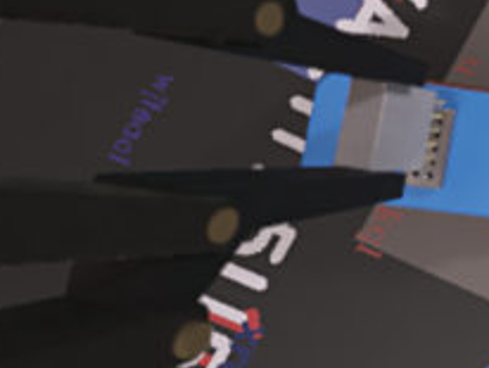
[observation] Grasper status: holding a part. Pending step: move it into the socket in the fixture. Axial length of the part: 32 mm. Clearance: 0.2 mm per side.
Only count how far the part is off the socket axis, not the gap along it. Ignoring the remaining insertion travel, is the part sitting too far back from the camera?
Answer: No.
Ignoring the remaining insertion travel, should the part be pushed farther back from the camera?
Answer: Yes.
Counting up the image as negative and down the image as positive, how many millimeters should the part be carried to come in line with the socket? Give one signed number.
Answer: +4.5 mm
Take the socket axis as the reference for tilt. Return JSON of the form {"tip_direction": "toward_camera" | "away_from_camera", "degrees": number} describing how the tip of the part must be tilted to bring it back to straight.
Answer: {"tip_direction": "away_from_camera", "degrees": 8}
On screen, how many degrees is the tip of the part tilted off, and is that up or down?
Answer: 5°, down
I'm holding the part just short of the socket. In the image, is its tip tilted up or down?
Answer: Down
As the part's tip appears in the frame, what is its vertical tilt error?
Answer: Tip tilted down
